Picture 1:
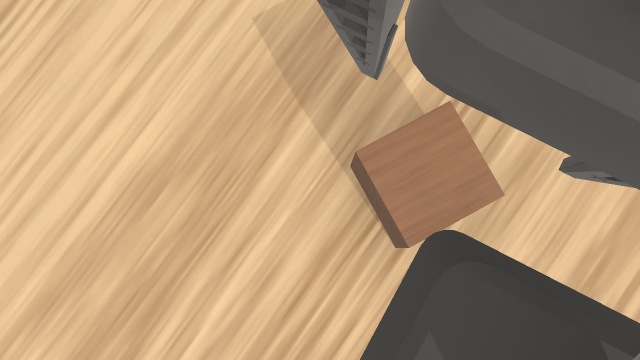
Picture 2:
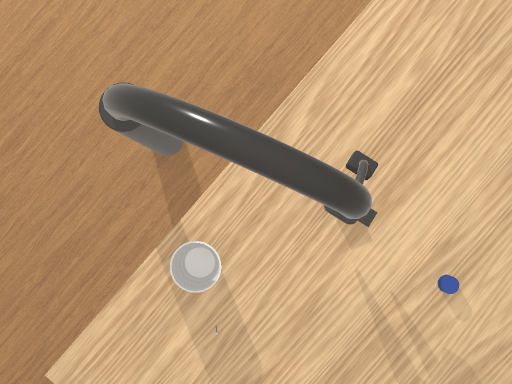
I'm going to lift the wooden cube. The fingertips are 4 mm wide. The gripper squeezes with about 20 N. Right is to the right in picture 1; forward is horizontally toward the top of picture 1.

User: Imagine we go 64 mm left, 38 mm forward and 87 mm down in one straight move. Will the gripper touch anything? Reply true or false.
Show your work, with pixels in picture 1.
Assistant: Path of the gripper's tip: [469, 119] to [281, 79]
Height above the table: 78 mm to -9 mm
After 51 mm, a finger hits the wooden cube at [442, 139].
Answer: true
